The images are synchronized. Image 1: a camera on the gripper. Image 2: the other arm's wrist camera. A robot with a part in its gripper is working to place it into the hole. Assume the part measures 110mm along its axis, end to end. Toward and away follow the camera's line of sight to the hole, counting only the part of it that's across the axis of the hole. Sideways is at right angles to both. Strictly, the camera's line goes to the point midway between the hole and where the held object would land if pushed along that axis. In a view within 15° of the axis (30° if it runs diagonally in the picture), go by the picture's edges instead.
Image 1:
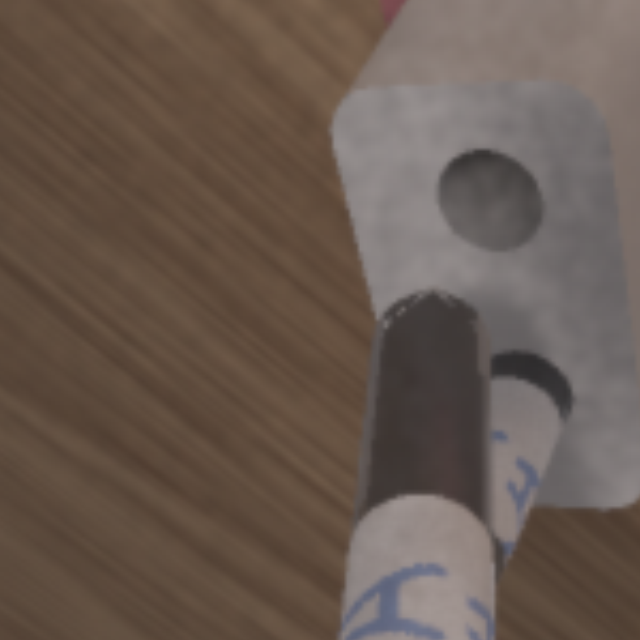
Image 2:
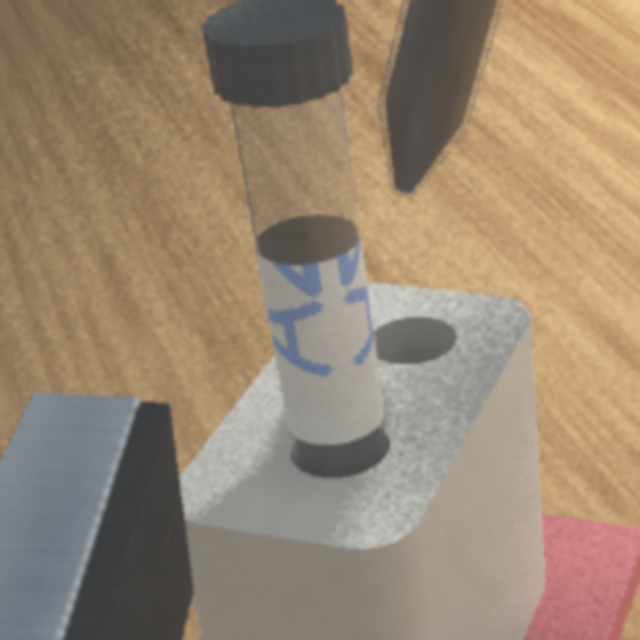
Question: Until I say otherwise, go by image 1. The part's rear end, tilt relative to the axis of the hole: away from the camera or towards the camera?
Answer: Towards
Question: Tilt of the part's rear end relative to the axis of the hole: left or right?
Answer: Right
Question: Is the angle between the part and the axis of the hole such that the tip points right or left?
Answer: Left
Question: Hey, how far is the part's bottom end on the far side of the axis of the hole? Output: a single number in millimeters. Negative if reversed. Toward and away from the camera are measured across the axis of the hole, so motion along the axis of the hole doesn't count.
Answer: -1.6
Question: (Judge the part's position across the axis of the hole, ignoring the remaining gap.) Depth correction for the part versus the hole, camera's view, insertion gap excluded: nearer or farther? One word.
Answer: farther
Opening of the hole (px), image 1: (489, 201)
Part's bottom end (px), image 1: (433, 301)
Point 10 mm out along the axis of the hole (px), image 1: (467, 246)
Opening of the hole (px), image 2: (412, 340)
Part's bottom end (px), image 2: (402, 193)
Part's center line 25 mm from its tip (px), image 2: (446, 27)
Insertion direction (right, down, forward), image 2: [0.07, 0.78, 0.62]
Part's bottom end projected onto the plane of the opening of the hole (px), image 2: (417, 334)
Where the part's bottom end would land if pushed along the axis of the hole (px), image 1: (490, 189)
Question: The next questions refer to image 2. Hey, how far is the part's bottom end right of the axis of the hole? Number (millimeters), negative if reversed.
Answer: 1.0
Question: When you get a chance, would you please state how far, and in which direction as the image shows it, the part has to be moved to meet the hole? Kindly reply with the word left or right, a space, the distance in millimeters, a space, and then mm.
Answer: left 1.0 mm
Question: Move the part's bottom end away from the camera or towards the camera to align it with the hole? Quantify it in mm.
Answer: Towards, 1.4 mm
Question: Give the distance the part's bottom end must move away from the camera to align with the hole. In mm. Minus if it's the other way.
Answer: -1.4
